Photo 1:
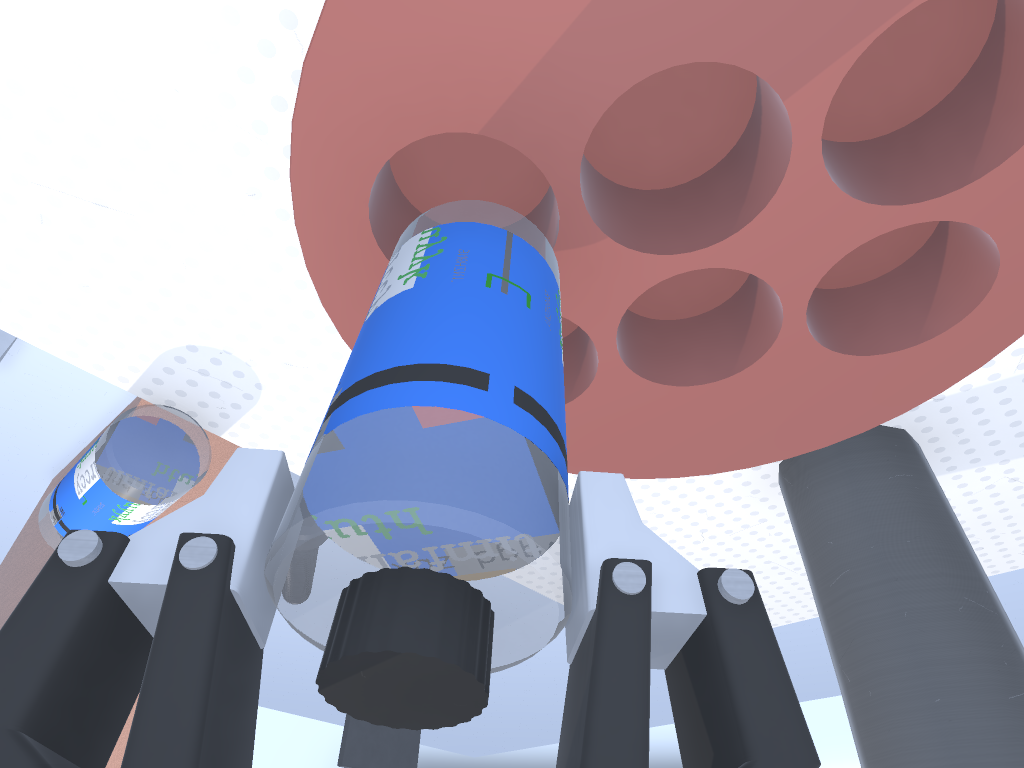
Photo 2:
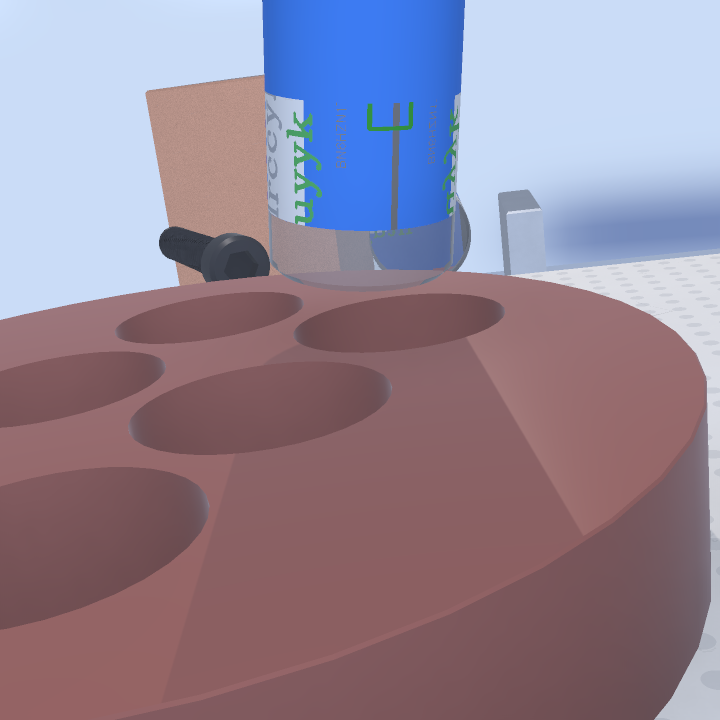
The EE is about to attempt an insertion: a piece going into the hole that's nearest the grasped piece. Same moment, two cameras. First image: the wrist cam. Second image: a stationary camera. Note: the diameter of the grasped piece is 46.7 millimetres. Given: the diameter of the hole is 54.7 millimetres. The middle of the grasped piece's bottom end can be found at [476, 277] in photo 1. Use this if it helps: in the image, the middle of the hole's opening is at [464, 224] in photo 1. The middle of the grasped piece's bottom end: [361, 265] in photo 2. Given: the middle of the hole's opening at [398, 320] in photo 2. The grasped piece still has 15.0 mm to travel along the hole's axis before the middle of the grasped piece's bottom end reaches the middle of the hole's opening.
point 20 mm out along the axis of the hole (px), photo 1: [459, 267]
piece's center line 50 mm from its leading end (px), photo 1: [456, 391]
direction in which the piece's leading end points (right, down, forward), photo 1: [0.04, -0.63, 0.78]
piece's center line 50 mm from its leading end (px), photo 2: [363, 62]
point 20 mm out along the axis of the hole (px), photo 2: [389, 244]
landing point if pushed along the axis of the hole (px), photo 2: [368, 321]
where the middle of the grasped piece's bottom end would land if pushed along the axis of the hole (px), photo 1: [478, 245]
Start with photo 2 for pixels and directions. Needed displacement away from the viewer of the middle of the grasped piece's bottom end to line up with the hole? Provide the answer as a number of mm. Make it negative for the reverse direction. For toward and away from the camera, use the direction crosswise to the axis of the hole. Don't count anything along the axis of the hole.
-3
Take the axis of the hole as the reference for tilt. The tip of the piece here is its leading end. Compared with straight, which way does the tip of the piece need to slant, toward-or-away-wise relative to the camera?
Toward the camera
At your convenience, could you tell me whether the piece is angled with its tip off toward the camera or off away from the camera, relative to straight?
Away
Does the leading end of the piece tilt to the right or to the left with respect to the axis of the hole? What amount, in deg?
left, 7.4°
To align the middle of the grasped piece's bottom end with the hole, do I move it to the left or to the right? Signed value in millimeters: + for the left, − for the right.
-8
